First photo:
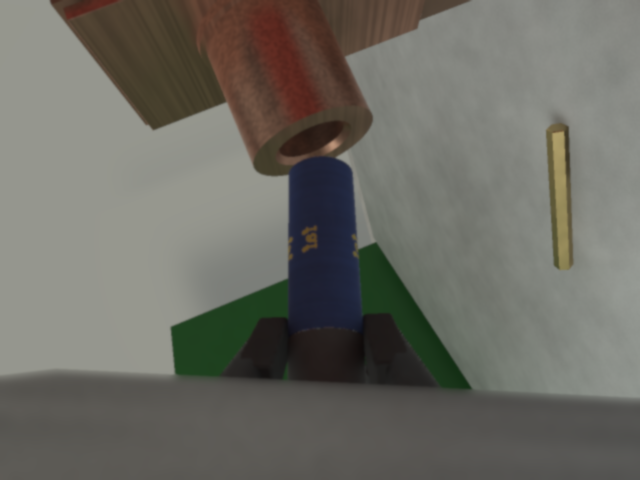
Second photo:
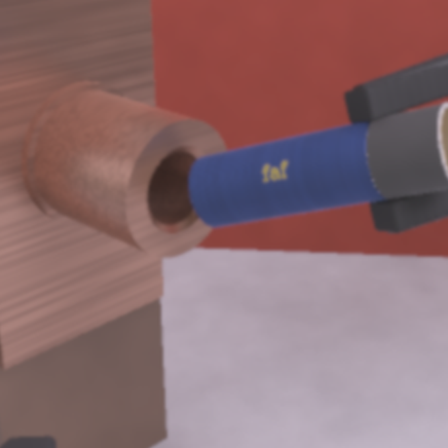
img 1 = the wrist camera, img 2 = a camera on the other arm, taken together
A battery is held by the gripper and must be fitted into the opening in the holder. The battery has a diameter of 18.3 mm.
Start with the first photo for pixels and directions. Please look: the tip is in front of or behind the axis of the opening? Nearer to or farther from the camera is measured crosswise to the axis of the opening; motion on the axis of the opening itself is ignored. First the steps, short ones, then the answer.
The first photo: tip at (320, 174), opening at (313, 143)
The second photo: tip at (209, 192), opening at (180, 190)
Let g be the gap along the axis, d the offset away from the first photo's camera, and s the offset to the right in the first photo
s ≈ -1.8 mm
In the first photo it looks 8.7 mm out along the axis: 0.93 g + 0.38 d = 8.7
In the second photo it looks 7.0 mm out along the axis: 0.73 g - 0.54 d + 0.42 s = 7.0
Solving: g = 9.8 mm, d = -1.1 mm
So: in front

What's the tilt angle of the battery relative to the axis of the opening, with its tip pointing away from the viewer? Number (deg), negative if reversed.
19

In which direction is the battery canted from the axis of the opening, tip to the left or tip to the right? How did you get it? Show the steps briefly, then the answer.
Tip at (320, 174)
50 mm back along its center line: (326, 347)
If it were straight, that would be at (393, 340)
The difference has a component of 60.9 px to the left
At about 3.98 px/mm, that's 60.9 / 3.98 = 15.3 mm
Its rear end leans asin(15.3 / 50) = 18° that way, so its tip points to the right
So: right

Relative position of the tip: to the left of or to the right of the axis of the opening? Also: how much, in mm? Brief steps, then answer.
Tip at (320, 174), opening at (313, 143)
Gap along the axis ≈ 9.8 mm
Pushed straight in, it lands at (307, 145)
Its miss has a component of 6.2 px to the left
Scale that way ≈ 3.48 px/mm
Offset = 6.2 / 3.48 = 1.8 mm
So: 1.8 mm left
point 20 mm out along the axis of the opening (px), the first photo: (340, 205)
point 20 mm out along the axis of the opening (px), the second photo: (235, 210)
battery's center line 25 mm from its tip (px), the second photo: (294, 175)
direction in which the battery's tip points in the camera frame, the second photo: [-0.84, 0.09, 0.54]
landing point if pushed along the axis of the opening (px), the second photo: (182, 182)

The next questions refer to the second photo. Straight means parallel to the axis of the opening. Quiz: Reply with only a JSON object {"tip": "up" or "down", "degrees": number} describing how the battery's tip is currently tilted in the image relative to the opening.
{"tip": "down", "degrees": 25}
